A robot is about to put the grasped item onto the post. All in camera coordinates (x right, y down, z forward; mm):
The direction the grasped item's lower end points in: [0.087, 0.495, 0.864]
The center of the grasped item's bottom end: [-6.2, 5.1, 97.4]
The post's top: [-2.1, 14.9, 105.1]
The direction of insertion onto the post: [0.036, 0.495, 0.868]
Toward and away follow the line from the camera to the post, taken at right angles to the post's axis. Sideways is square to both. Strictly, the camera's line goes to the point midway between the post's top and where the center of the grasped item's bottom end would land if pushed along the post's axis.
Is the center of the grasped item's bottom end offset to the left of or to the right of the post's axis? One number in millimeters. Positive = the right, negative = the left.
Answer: -3

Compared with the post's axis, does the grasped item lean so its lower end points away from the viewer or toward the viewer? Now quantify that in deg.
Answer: 1 deg toward

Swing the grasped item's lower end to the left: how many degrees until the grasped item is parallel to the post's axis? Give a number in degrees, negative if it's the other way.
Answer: 3

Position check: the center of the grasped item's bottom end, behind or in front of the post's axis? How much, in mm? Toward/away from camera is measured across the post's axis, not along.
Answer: 5 mm behind
